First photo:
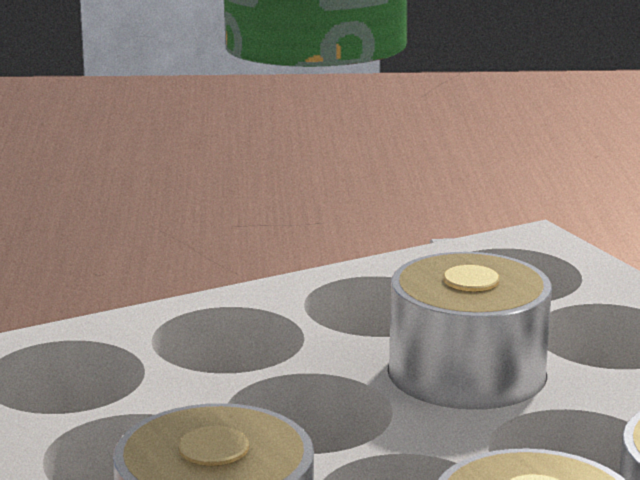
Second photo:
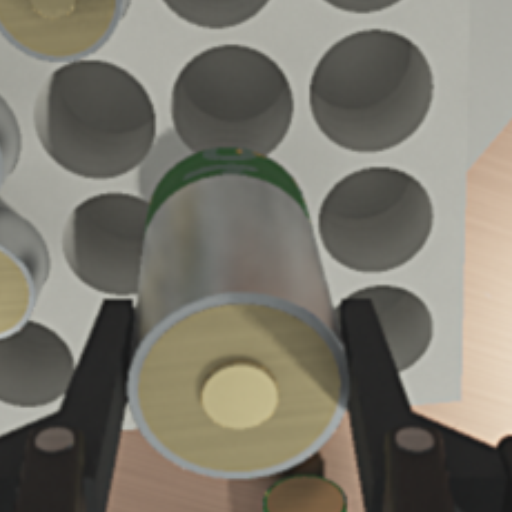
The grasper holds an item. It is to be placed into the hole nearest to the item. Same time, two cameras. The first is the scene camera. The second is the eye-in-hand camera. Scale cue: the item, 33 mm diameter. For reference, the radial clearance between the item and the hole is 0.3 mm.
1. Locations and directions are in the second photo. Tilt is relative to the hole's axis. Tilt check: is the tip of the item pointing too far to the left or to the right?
left
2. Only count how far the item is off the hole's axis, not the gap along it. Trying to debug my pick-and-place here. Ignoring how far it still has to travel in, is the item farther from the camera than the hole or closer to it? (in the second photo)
Farther
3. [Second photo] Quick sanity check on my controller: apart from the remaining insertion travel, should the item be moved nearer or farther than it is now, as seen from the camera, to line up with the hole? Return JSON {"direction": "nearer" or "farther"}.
{"direction": "nearer"}
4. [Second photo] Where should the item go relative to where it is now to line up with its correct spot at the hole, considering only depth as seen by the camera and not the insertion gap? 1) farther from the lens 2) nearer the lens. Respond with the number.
2
